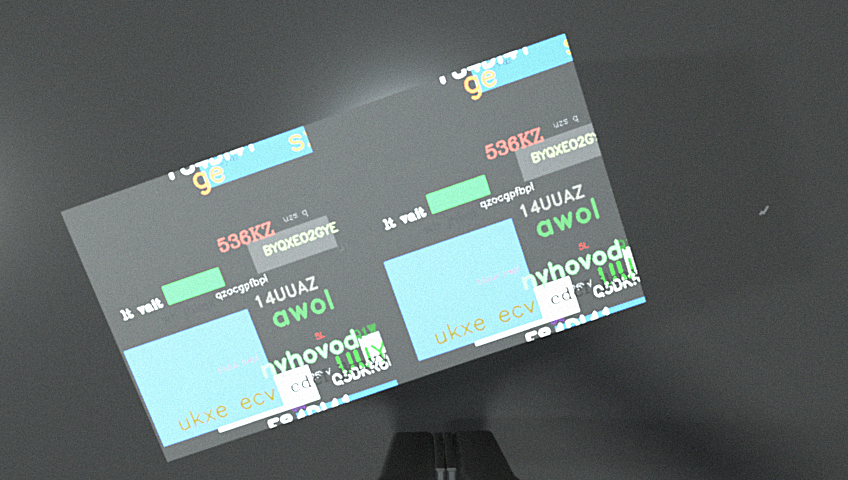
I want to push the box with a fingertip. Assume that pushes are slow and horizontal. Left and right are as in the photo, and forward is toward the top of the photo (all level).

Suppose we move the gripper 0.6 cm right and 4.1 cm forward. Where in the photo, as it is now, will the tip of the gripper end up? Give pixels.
(473, 274)

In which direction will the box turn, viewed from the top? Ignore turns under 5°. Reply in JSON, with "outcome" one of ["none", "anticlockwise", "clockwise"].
{"outcome": "anticlockwise"}

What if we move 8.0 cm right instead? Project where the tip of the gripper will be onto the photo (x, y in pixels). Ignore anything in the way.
(795, 452)

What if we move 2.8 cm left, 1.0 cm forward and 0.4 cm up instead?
(314, 419)
